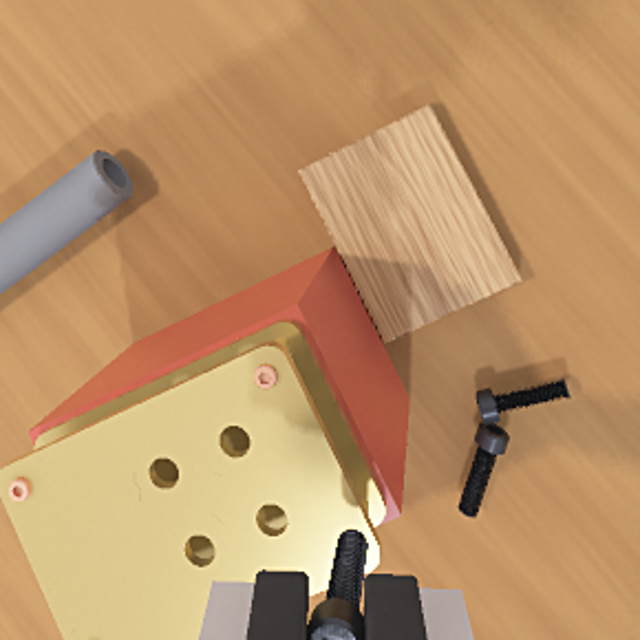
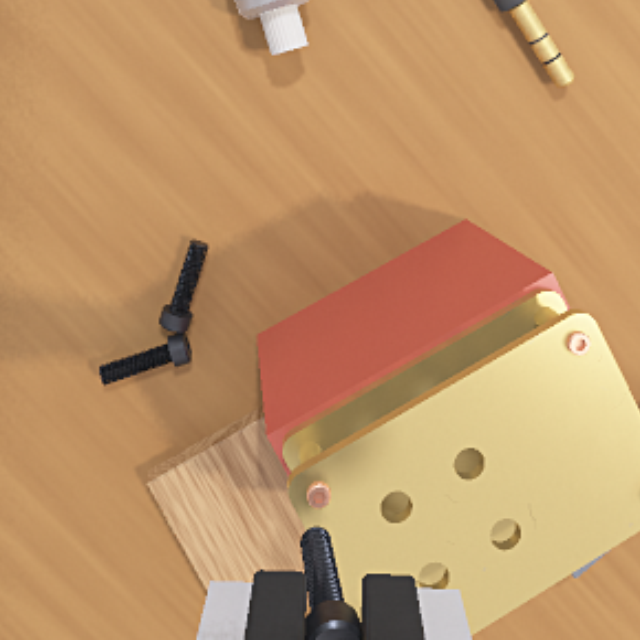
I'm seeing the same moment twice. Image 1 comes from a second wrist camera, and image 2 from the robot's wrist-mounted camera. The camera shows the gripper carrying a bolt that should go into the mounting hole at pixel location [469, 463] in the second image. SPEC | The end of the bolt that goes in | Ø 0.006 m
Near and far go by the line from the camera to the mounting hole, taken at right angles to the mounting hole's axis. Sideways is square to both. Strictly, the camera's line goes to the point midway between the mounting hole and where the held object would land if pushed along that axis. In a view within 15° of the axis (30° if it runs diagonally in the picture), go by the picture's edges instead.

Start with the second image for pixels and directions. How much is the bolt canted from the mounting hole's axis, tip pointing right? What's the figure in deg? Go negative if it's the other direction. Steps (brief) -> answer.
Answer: Tip at (315, 540)
20 mm back along its center line: (330, 624)
If it were straight, that would be at (330, 624)
The difference has a component of 0.0 px right
At about 6.4 px/mm, that's 0.0 / 6.4 = 0.0 mm
Its back end leans asin(0.0 / 20) = 0° that way
Final answer: 0
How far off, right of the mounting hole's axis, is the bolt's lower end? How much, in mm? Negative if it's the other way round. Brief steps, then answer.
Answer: Tip at (315, 540), mounting hole at (469, 463)
Gap along the axis ≈ 6.4 mm
Pushed straight in, it lands at (311, 519)
Its miss has a component of 167.5 px left
Scale that way ≈ 5.03 px/mm
Offset = 167.5 / 5.03 = 33.3 mm
Final answer: -33.3
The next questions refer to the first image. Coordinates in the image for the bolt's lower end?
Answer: (353, 543)
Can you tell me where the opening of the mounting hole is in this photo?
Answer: (199, 550)
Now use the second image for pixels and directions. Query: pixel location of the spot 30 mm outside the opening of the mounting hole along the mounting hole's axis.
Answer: (532, 567)
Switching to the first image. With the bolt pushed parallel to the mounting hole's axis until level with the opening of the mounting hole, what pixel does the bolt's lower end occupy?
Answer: (356, 523)
